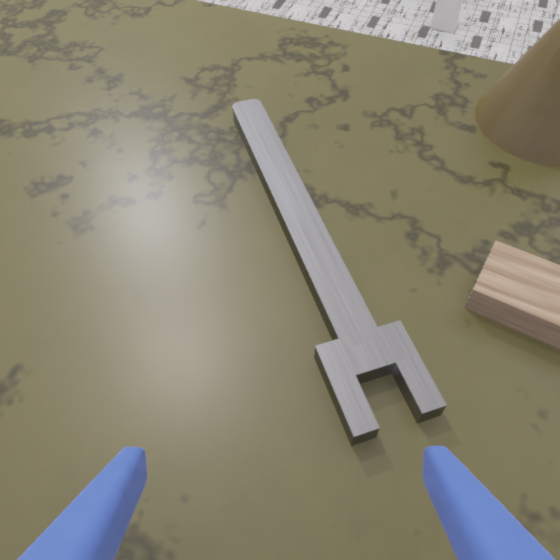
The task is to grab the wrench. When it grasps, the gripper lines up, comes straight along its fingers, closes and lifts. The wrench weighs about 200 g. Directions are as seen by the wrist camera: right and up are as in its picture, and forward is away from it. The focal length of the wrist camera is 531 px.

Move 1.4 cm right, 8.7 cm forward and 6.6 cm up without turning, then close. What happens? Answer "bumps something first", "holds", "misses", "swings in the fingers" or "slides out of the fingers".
misses

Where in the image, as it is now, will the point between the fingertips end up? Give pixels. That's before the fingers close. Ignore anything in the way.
[317, 223]

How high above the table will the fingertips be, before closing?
1.4 cm

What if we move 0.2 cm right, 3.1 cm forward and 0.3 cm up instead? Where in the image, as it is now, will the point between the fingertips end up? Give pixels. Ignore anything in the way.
[290, 416]

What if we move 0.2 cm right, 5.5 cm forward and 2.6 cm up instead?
[289, 330]

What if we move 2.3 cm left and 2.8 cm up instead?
[188, 346]

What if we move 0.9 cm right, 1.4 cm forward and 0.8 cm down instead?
[320, 477]

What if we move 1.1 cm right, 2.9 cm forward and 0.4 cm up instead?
[320, 414]
